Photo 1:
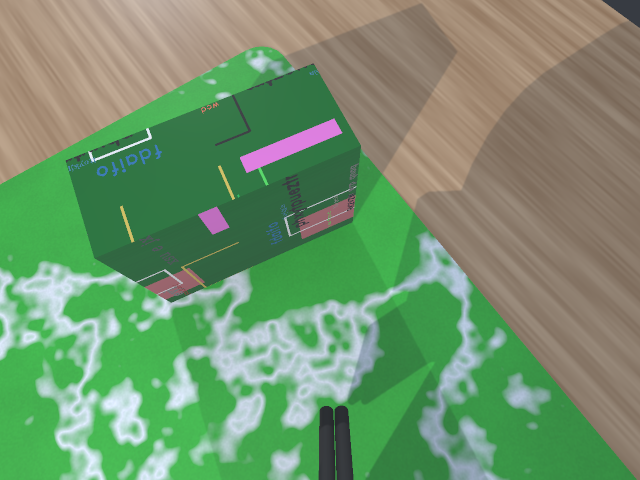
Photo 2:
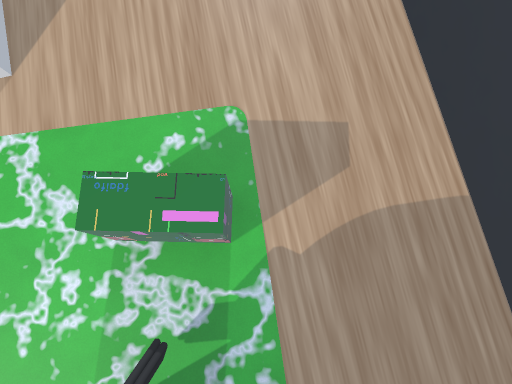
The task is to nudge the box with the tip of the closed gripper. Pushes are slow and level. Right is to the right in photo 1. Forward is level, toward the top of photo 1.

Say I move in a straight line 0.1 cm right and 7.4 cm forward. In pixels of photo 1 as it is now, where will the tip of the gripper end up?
[335, 162]

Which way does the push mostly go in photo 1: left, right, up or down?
up

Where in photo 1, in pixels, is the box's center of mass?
[234, 196]

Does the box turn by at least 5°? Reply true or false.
true
